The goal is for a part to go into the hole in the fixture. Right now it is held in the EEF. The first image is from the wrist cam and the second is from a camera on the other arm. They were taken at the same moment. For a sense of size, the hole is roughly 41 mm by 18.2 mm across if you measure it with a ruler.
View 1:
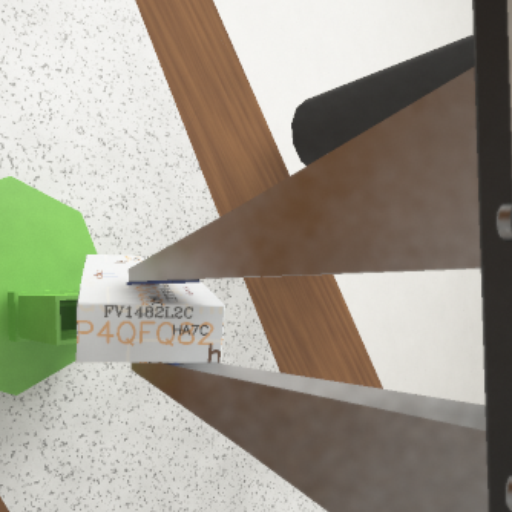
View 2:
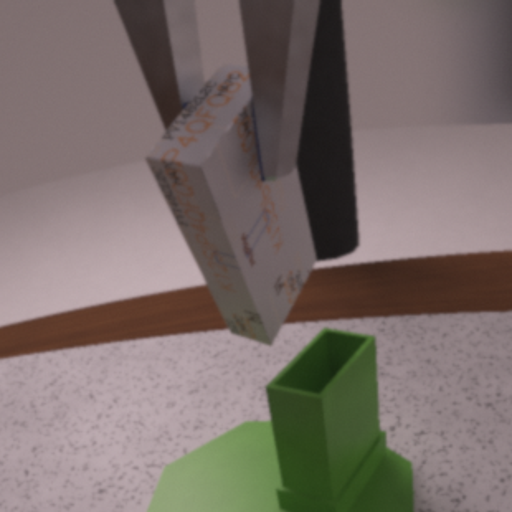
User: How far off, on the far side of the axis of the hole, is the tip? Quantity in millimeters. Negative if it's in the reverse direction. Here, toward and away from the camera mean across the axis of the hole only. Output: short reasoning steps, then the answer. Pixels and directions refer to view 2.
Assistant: View 2: tip at [274, 296], hole at [323, 359]
View 1: tip at [130, 273], hole at [100, 317]
Let g be the gap along the axis, d the offset away from view 2's camera, and s the offset to the right in view 2
s ≈ -14.7 mm
In view 2 it looks 25.3 mm out along the axis: 0.86 g + 0.51 d + 0.02 s = 25.3
In view 1 it looks -20.6 mm across the axis (down is positive): -0.64 d + 0.77 s = -20.6
Solving: g = 21.2 mm, d = 14.5 mm
=> +14.5

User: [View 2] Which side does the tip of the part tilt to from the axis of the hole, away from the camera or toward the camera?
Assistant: away

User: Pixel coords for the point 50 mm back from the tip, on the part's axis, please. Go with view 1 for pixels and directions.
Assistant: [139, 299]

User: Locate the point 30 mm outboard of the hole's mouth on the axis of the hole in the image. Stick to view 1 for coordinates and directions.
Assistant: [134, 320]

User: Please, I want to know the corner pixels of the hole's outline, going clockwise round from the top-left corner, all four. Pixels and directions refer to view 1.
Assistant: [59, 300], [135, 296], [136, 333], [60, 340]

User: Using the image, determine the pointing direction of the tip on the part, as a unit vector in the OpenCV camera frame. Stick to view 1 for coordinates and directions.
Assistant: [-0.10, -0.20, 0.98]

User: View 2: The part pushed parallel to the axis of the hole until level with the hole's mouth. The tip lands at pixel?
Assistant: [281, 345]

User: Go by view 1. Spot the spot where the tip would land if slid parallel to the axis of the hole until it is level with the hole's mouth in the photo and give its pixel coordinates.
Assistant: [106, 275]

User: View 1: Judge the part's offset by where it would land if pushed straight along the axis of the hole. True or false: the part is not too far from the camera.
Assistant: False

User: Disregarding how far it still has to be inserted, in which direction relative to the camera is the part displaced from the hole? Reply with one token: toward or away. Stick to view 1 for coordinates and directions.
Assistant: away

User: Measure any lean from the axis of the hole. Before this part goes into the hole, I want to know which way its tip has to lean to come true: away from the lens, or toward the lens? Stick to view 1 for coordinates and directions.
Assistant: Toward the lens

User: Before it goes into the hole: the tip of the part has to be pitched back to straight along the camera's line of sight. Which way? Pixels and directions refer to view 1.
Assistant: Toward the lens
